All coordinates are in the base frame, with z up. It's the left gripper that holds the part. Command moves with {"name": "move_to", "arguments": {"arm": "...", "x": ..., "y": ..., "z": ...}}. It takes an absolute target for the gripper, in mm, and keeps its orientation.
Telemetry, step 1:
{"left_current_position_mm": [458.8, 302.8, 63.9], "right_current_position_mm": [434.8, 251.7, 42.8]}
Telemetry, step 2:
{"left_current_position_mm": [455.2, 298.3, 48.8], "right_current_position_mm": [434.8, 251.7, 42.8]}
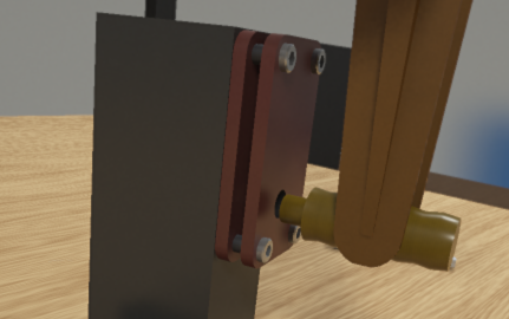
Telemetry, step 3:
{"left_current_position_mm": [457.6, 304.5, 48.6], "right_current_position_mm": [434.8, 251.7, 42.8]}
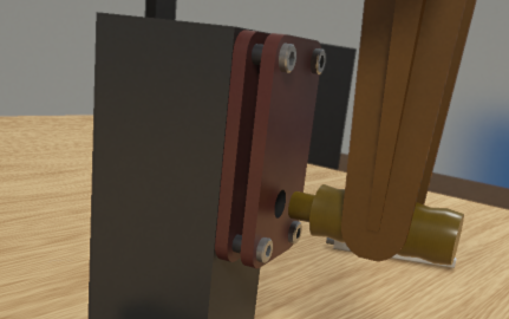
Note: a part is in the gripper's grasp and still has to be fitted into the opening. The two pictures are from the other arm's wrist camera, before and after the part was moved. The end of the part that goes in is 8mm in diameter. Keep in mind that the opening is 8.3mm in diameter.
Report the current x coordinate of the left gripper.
457.6 mm

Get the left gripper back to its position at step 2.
{"name": "move_to", "arguments": {"arm": "left", "x": 455.2, "y": 298.3, "z": 48.8}}
